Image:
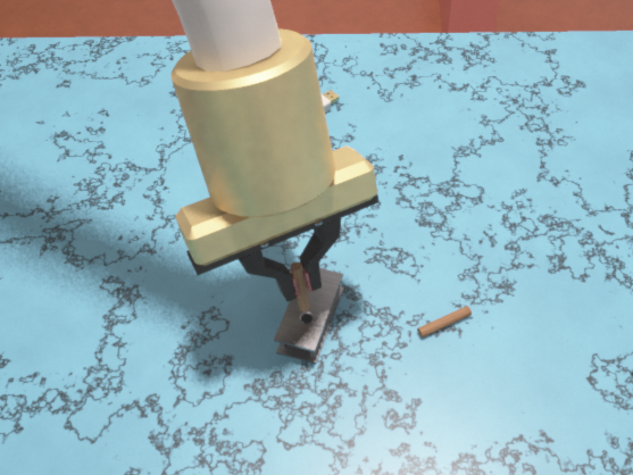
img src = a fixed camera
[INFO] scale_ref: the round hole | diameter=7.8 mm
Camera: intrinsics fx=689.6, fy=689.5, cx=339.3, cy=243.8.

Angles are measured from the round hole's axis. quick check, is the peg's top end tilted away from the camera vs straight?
yes
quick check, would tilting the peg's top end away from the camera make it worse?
yes
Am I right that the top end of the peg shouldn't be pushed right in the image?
No
